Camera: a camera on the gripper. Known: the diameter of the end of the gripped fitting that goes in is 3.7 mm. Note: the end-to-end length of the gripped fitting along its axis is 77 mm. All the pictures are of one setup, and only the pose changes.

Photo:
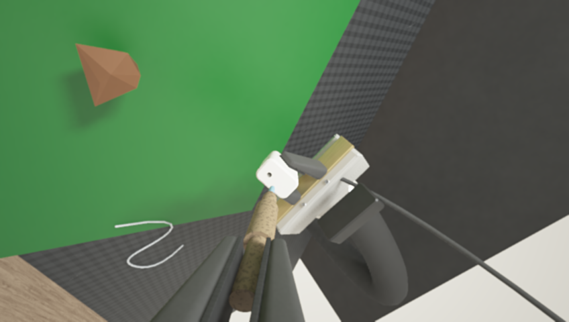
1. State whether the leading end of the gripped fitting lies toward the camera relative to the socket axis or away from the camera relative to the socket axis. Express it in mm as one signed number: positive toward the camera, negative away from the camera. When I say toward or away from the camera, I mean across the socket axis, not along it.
-0.9
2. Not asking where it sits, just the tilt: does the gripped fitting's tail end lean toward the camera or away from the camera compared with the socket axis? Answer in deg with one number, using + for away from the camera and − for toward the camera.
2

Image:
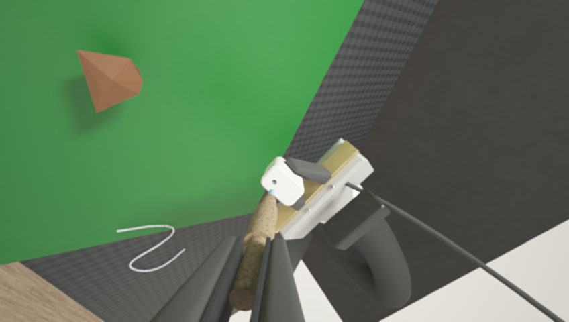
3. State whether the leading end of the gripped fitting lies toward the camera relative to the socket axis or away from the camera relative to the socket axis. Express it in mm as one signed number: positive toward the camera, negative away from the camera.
0.0
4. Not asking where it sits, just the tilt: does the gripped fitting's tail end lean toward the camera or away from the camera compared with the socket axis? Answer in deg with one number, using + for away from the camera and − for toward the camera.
0
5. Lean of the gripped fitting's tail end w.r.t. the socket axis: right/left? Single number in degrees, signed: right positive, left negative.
0

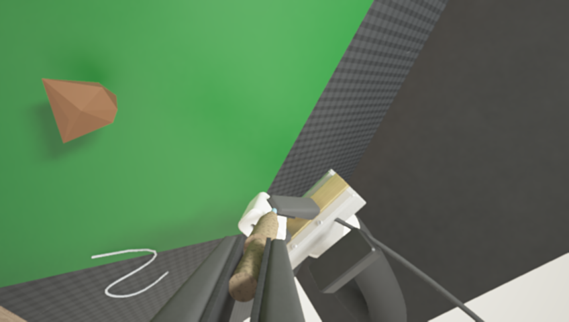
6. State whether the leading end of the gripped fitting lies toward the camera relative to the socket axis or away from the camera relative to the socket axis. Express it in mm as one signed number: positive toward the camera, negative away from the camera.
14.6
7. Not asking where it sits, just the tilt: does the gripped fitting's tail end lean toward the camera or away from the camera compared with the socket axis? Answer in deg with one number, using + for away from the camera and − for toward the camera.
-9
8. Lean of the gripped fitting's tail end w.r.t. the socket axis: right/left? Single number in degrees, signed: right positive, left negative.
-4

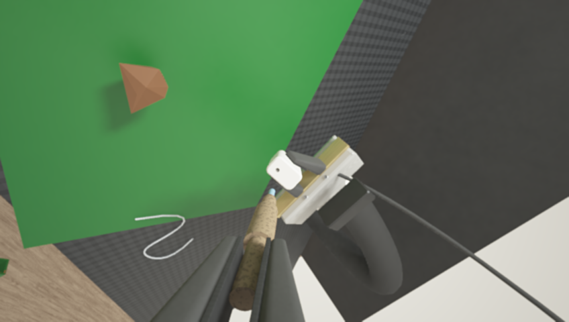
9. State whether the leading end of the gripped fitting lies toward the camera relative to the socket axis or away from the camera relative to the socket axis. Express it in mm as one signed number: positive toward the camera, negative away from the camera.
-0.1
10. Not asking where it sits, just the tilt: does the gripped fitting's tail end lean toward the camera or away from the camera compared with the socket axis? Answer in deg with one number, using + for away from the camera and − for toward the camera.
0
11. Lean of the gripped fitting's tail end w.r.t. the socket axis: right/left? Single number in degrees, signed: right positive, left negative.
0

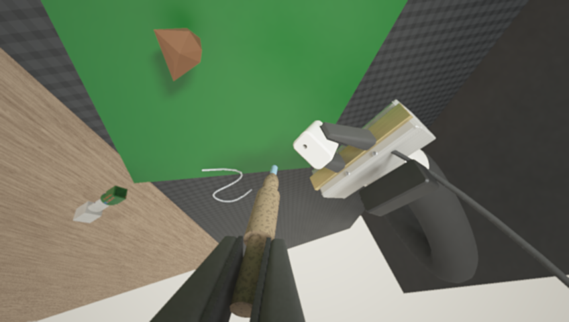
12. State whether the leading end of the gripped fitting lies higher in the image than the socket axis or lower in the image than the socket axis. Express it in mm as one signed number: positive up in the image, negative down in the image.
1.1
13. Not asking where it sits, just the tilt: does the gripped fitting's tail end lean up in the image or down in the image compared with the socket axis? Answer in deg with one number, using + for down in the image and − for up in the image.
1
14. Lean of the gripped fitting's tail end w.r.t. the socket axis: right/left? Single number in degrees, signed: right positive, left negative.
18

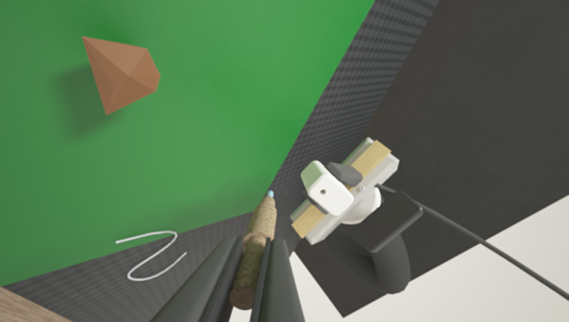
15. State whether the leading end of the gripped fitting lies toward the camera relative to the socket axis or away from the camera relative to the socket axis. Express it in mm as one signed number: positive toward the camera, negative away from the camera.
10.2
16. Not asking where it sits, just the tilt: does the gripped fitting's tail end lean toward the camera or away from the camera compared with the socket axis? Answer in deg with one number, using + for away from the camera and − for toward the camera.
-5
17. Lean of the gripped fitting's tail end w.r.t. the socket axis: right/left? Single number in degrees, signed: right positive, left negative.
-3
